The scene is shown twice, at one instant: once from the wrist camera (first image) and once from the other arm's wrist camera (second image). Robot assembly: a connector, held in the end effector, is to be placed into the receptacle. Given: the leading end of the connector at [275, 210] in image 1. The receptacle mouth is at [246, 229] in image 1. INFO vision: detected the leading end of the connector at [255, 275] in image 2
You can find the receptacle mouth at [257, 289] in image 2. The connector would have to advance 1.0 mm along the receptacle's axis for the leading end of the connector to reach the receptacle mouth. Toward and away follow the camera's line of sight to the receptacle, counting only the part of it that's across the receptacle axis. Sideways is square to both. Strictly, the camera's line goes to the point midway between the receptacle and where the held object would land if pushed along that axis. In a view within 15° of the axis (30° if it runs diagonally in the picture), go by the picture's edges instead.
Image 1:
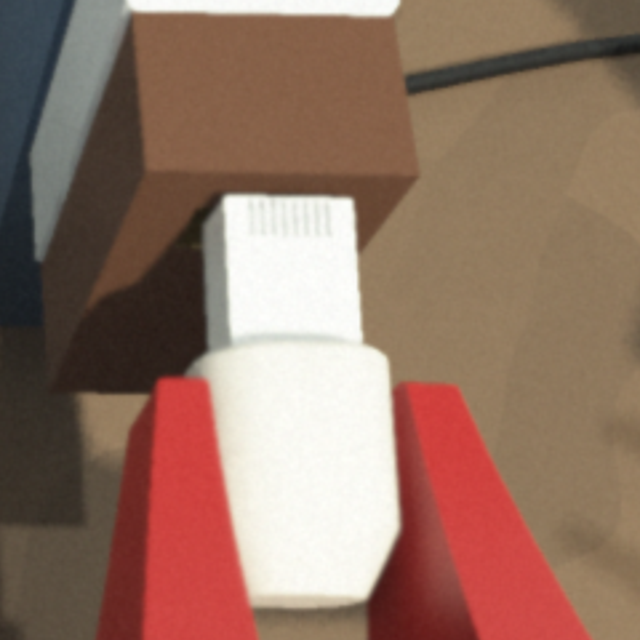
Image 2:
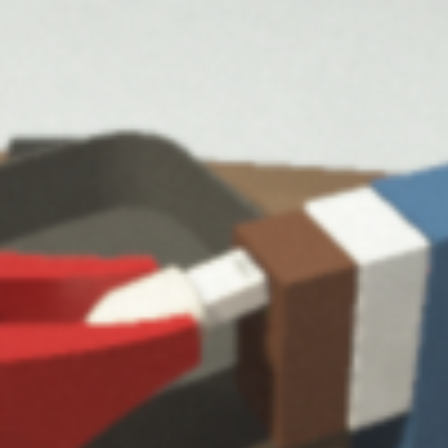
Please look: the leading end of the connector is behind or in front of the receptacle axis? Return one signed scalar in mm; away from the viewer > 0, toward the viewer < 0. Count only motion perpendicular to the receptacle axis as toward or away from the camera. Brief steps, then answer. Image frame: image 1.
Image 1: tip at [275, 210], receptacle at [246, 229]
Image 2: tip at [255, 275], receptacle at [257, 289]
Let g be the gap along the axis, d the offset away from image 1's camera, and s the offset to the right in image 1
s ≈ 2.8 mm
In image 1 it looks -1.3 mm out along the axis: 0.86 g + 0.51 d - 0.01 s = -1.3
In image 2 it looks -3.1 mm across the axis (down is positive): 0.96 d + 0.3 s = -3.1
Solving: g = 1.0 mm, d = -4.1 mm
So: -4.1

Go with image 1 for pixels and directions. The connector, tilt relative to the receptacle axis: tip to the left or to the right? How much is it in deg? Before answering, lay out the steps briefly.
Tip at [275, 210]
30 mm back along its center line: [292, 523]
If it were straight, that would be at [312, 509]
The difference has a component of 21.3 px to the left
At about 12.12 px/mm, that's 21.3 / 12.12 = 1.8 mm
Its rear end leans asin(1.8 / 30) = 3° that way, so its tip points to the right
So: Right, 3°

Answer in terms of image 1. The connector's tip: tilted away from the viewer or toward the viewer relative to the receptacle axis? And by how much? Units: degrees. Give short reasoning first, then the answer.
If it were straight, the connector would be seen about 59° from end-on
It's seen about 67° from end-on
Its rear end leans 67 - 59 = 8° away from the viewer, so its tip points toward the viewer
So: Toward, 8°

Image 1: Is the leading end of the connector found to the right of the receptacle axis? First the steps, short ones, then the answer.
Tip at [275, 210], receptacle at [246, 229]
Gap along the axis ≈ 1.0 mm
Pushed straight in, it lands at [274, 201]
Its miss has a component of 30.7 px to the right
Scale that way ≈ 11.13 px/mm
Offset = 30.7 / 11.13 = 2.8 mm
So: Yes
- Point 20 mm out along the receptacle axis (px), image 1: [268, 416]
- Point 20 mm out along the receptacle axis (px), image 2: [172, 314]
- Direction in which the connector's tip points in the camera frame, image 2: [0.88, -0.39, 0.28]
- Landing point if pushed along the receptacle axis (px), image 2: [259, 274]
